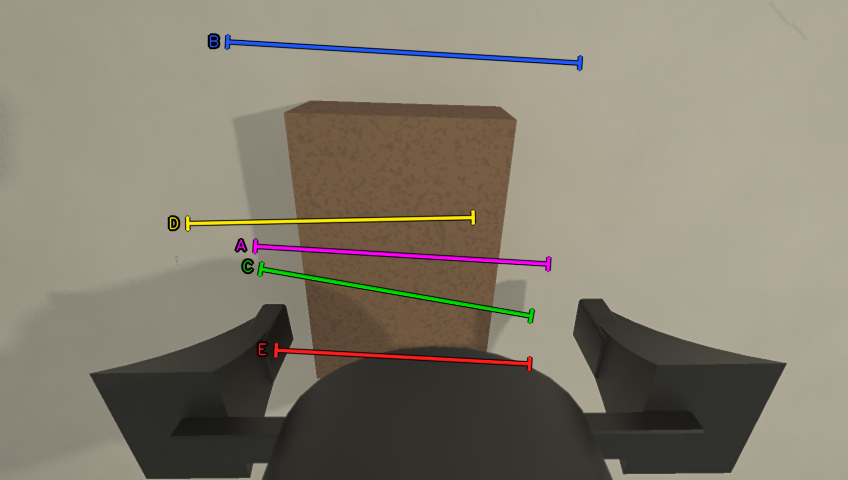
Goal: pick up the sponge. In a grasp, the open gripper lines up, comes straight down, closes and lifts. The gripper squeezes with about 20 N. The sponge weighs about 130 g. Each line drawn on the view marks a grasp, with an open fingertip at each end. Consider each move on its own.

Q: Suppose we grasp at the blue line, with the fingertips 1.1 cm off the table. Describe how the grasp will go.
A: The fingers miss it, and close on air.

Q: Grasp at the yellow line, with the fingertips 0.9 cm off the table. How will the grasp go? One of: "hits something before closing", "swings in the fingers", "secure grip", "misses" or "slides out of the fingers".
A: hits something before closing
